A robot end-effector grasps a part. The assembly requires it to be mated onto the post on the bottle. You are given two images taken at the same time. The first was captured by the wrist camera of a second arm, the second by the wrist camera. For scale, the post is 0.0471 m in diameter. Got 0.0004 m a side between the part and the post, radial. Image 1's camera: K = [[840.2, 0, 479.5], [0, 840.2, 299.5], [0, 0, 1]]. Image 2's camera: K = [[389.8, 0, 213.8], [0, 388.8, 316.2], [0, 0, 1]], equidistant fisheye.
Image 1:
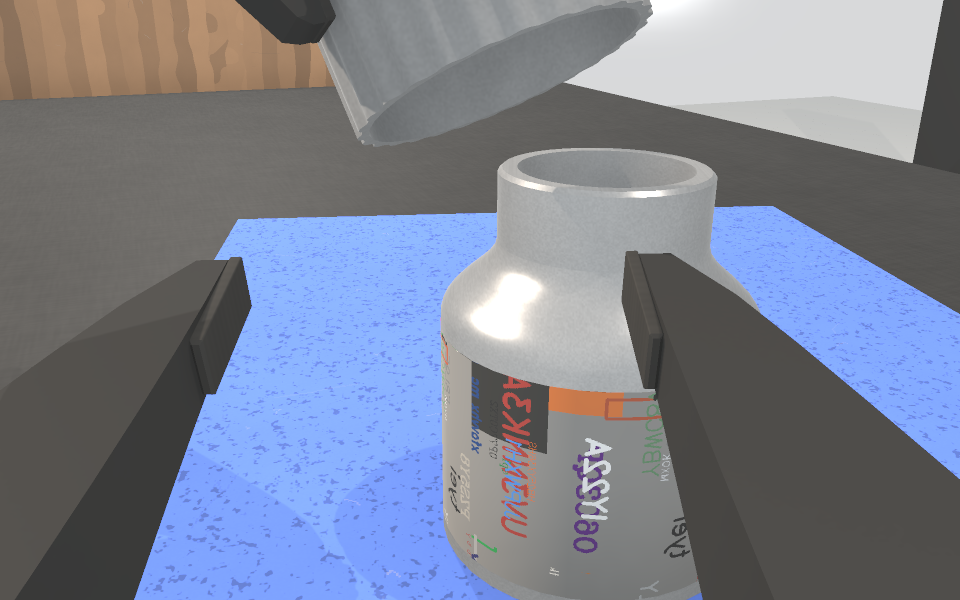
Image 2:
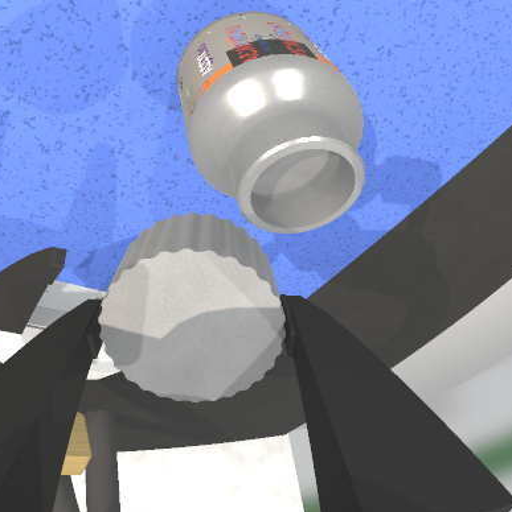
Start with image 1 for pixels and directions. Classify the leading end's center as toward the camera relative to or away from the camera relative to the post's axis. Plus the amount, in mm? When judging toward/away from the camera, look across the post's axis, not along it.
40.4 mm toward

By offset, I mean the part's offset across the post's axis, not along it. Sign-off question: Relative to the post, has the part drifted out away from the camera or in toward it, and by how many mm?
In toward the camera, 40.4 mm

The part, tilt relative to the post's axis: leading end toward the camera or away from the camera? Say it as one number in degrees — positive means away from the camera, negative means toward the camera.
-17

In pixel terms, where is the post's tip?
[606, 167]

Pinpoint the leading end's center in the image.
[504, 81]

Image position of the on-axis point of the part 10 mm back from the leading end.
[480, 24]

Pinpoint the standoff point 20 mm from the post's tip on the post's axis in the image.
[611, 72]

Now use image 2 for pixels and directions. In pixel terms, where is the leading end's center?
[195, 286]

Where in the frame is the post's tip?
[304, 192]

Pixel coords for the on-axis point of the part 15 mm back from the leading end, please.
[193, 310]

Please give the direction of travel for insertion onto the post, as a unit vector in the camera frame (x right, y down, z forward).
[-0.15, -0.87, 0.47]

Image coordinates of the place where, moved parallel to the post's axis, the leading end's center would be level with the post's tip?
[187, 236]

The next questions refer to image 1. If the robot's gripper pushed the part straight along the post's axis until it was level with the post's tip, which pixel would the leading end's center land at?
[502, 212]

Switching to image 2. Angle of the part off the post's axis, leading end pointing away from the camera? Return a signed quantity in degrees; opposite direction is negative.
30
